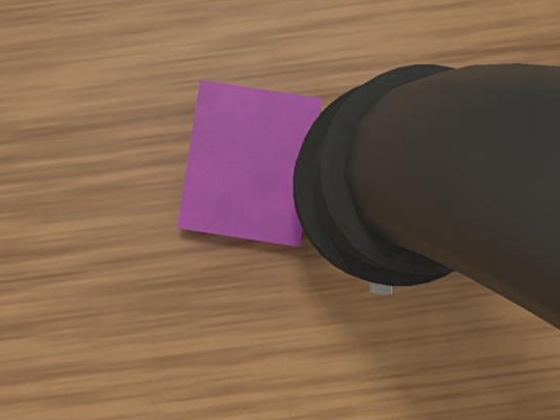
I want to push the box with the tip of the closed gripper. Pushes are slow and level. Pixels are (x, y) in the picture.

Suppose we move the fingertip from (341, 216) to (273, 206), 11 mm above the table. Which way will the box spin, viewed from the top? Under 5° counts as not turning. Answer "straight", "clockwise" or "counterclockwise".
clockwise

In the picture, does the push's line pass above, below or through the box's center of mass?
Below it

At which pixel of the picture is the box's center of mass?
(249, 165)

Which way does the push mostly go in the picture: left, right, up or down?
left
